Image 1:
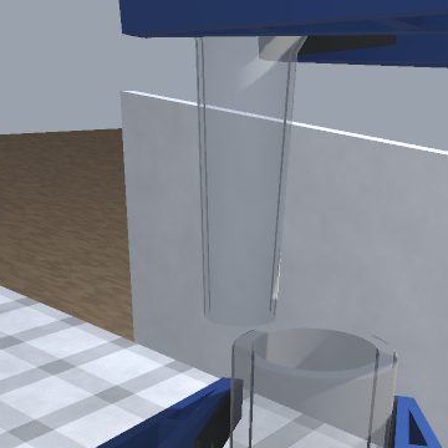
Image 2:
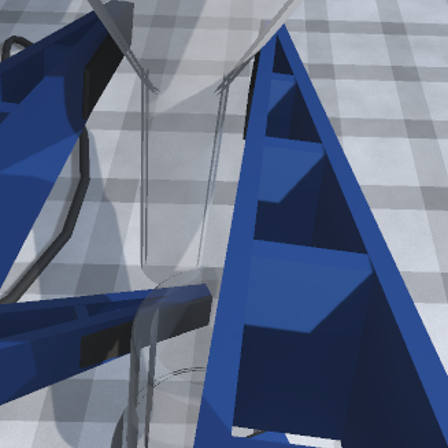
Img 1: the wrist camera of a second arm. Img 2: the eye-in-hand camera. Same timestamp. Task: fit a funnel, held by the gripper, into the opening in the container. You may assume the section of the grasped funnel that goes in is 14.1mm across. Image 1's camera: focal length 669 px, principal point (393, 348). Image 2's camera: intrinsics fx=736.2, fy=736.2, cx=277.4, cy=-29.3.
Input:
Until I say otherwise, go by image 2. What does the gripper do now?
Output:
Move the funnel 8 mm right and 10 mm toward the camera. Then slide it straight in.

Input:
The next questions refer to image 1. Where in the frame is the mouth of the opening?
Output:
(316, 347)

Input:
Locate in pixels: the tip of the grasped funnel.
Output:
(240, 315)

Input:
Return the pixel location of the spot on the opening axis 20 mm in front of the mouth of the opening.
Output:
(324, 228)

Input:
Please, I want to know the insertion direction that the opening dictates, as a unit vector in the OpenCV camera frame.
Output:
[-0.10, 0.94, 0.33]

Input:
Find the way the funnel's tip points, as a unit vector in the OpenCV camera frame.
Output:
[-0.10, 0.94, 0.33]

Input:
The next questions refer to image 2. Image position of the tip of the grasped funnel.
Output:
(172, 261)

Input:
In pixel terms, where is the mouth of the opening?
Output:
(212, 329)

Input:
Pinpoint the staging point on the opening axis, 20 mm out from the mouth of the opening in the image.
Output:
(222, 242)

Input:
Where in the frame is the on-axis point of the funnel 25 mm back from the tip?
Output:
(180, 150)

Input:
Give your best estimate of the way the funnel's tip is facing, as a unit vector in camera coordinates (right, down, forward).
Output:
[-0.11, 0.90, 0.41]

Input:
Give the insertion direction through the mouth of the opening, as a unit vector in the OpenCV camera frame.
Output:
[-0.11, 0.90, 0.41]

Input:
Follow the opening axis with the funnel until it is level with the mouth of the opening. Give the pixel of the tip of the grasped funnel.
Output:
(170, 282)

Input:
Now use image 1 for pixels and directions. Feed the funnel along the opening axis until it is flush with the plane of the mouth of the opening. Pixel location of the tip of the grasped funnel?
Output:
(239, 346)

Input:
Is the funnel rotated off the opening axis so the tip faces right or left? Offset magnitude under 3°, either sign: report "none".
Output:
none
